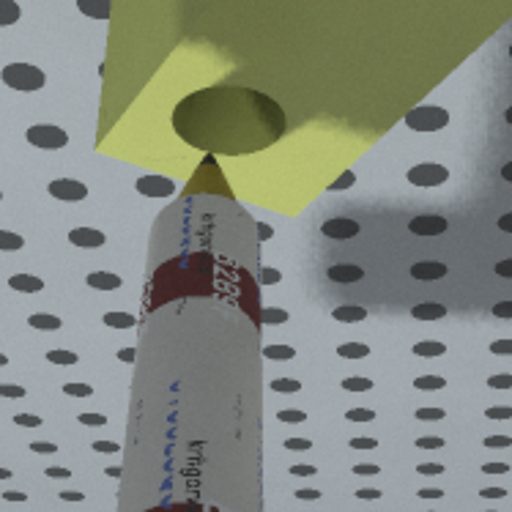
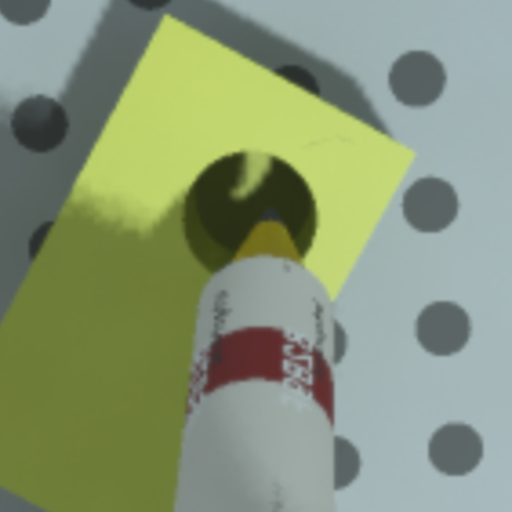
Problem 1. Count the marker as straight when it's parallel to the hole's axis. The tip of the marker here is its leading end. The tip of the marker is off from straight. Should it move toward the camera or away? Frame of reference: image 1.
toward
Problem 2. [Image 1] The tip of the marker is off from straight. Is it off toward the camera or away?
away
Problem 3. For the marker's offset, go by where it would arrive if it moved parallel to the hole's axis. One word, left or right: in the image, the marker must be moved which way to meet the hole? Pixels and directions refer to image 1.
right
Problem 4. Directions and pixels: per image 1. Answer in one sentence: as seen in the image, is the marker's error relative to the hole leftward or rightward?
Its error is leftward.
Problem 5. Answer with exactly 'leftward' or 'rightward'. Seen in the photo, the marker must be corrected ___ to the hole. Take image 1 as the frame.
rightward
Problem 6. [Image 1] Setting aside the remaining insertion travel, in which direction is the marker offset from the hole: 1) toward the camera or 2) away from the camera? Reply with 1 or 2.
2
